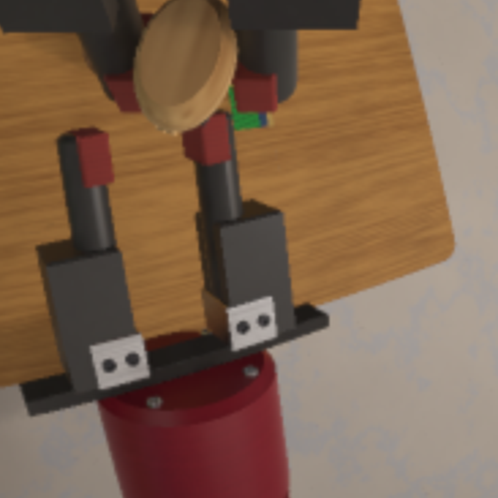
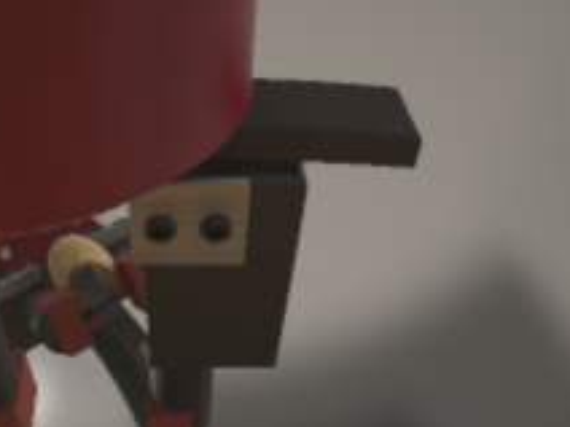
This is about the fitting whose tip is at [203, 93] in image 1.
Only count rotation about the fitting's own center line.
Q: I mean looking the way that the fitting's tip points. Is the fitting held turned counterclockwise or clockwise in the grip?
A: Clockwise
